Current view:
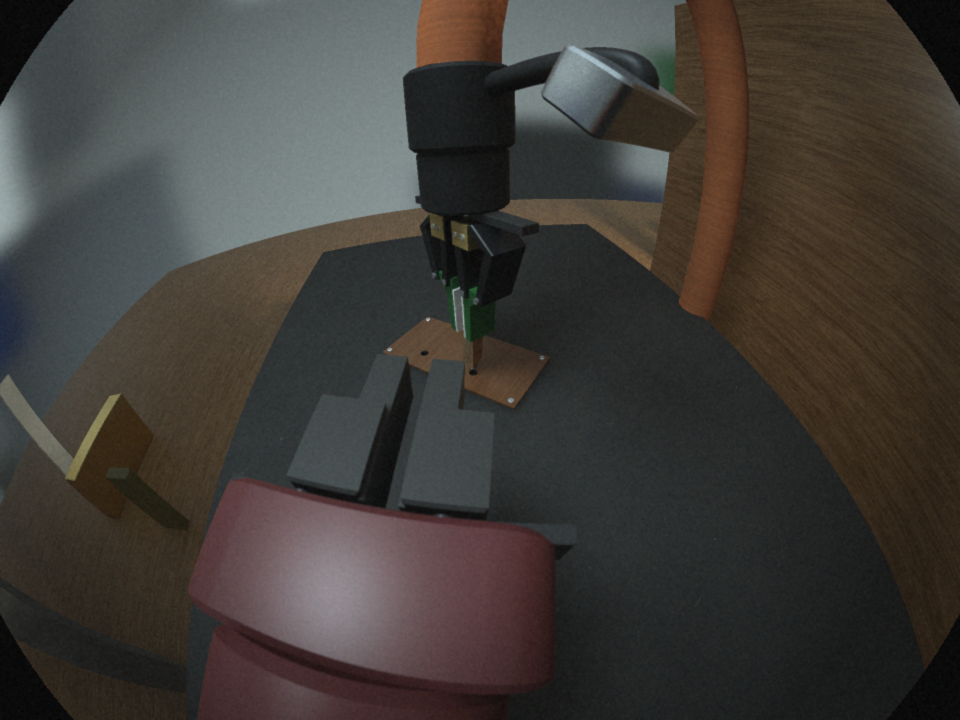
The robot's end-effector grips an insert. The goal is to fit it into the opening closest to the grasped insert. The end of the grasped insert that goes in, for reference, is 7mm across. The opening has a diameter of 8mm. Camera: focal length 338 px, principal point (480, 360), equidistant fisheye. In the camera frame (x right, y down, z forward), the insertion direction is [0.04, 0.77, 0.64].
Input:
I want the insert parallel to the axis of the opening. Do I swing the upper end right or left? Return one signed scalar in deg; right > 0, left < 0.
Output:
-3
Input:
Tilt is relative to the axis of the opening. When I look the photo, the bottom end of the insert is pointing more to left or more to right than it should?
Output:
left
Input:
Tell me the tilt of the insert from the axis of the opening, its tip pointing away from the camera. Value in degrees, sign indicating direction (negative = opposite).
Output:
+4
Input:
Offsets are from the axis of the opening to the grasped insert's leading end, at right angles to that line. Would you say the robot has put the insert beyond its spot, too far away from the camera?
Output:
Yes
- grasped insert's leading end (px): (472, 366)
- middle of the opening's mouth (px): (473, 372)
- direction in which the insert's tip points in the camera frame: [-0.02, 0.72, 0.69]
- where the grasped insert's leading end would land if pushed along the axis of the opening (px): (473, 369)
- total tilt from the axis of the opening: 5°
